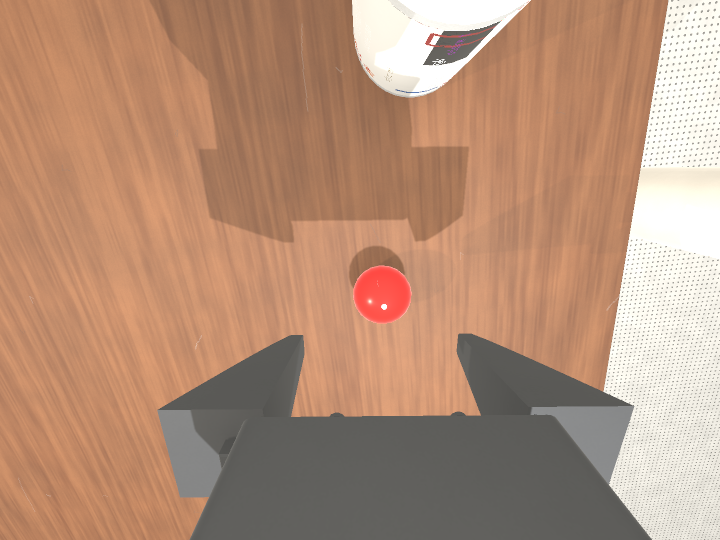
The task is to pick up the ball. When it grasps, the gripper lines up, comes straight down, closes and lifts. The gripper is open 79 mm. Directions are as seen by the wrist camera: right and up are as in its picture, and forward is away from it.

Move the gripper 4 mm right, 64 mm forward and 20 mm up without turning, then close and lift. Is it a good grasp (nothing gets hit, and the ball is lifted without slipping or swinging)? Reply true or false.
true
